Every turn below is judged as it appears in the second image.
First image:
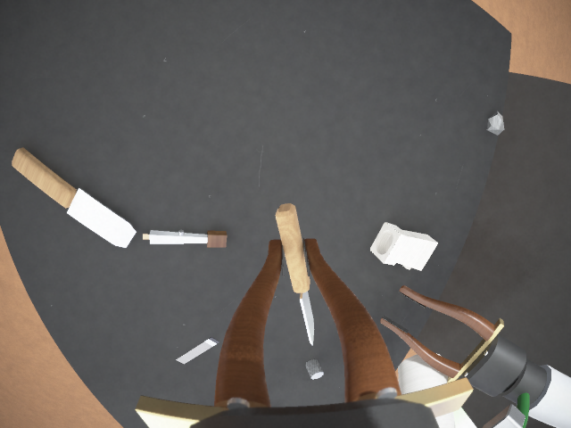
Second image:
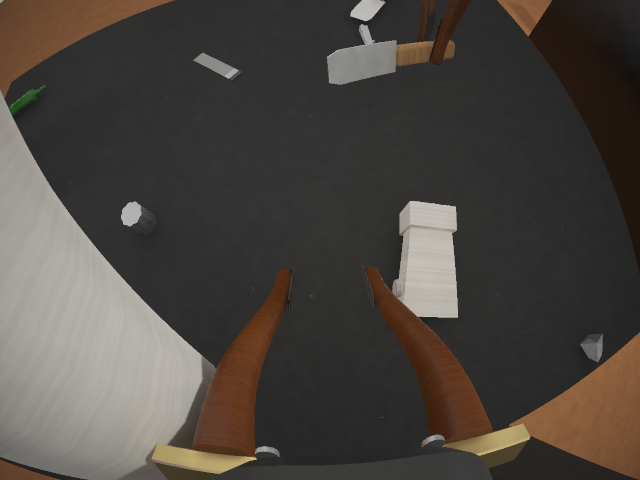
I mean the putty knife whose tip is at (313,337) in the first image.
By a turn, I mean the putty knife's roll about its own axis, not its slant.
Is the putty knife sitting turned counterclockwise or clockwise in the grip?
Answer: counterclockwise
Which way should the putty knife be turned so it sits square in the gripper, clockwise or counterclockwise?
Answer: clockwise
